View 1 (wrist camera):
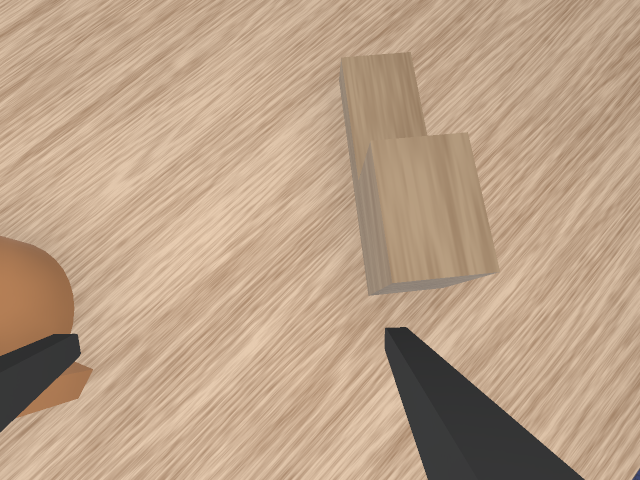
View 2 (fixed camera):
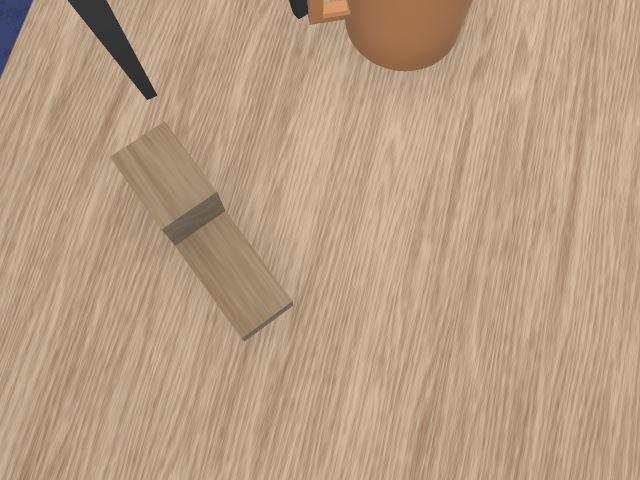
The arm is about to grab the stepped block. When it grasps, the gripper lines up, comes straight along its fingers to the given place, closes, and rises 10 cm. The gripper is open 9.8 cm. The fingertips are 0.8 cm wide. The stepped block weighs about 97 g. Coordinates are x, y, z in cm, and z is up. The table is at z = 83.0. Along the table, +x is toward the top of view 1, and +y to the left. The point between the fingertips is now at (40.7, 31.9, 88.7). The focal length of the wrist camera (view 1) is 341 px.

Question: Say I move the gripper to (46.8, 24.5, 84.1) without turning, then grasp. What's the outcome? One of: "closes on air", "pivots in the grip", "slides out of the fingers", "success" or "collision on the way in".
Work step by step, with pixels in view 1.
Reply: Open fingertips: (313, 208) and (508, 206)
Their height above the table: 1.1 cm
Way in: clear.
The fingers overlap it by 5.1 cm from their tips.
Width at the pads: 4.0 cm
Once gripped, the pads press on it head-on.
Weight: about 97 g
Center of mass: (401, 190)
The pads can hold that.
Answer: success

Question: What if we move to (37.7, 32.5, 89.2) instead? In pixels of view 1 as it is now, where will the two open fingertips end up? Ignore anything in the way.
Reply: (32, 455) and (374, 446)

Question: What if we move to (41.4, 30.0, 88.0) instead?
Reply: (151, 321) and (433, 316)

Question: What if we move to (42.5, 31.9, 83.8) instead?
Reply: (155, 297) and (362, 293)

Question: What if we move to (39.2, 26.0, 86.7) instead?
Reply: (270, 383) and (533, 377)

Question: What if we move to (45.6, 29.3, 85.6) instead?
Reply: (204, 224) and (424, 220)

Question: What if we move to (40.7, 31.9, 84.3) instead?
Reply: (145, 338) and (365, 333)

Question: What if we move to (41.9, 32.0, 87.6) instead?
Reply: (104, 306) and (376, 301)
